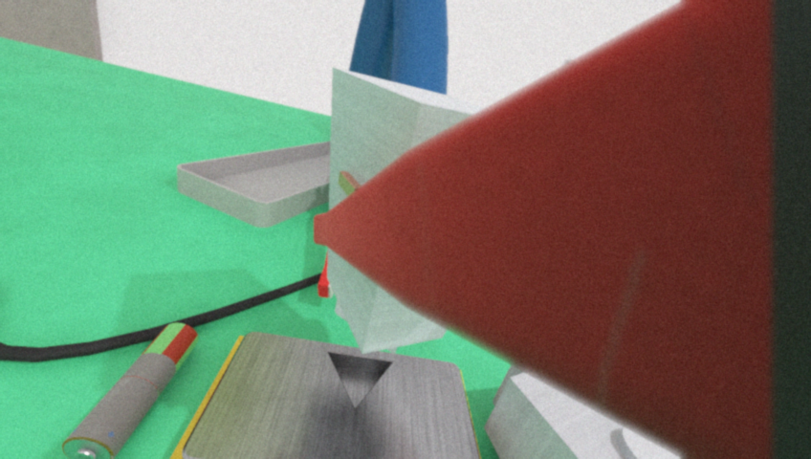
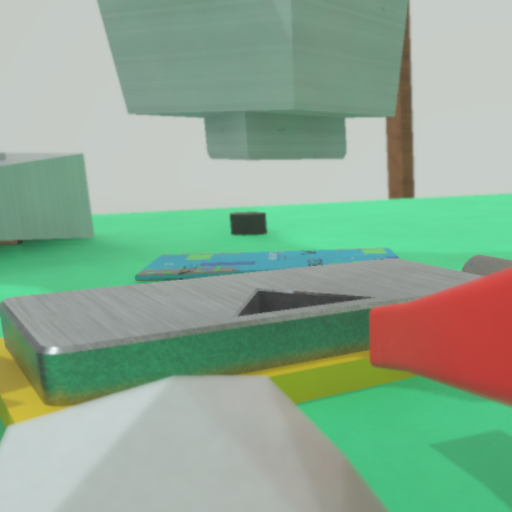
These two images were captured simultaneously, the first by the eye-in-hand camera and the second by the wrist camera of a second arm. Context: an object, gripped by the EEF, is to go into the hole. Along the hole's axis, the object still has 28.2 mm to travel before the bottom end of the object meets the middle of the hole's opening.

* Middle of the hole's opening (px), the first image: [359, 371]
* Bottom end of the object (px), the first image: [376, 323]
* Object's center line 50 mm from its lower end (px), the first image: [408, 204]
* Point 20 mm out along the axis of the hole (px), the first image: [368, 335]
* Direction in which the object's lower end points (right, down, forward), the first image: [-0.24, 0.88, 0.41]
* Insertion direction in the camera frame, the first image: [-0.24, 0.88, 0.41]
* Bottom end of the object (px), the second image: [269, 159]
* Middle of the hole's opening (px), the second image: [289, 299]
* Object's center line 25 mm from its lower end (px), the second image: [259, 23]
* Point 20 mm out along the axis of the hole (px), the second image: [282, 201]
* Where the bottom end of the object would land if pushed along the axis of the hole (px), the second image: [279, 299]
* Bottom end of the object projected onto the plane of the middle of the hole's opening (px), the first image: [362, 375]
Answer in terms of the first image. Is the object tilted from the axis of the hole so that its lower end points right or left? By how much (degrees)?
0°
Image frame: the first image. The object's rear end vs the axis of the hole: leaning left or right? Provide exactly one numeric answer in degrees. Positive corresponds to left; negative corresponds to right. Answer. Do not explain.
0
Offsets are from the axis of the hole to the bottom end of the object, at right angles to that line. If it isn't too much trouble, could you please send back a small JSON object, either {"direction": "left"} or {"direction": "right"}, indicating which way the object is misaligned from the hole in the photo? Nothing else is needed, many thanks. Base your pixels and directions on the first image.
{"direction": "right"}
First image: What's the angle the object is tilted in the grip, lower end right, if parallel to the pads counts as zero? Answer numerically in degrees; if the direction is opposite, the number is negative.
0
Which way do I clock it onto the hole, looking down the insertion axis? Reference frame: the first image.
Clockwise
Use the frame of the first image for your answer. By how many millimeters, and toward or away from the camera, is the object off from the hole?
1 mm toward the camera.
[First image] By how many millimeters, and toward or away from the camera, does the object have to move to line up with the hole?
1 mm away from the camera.
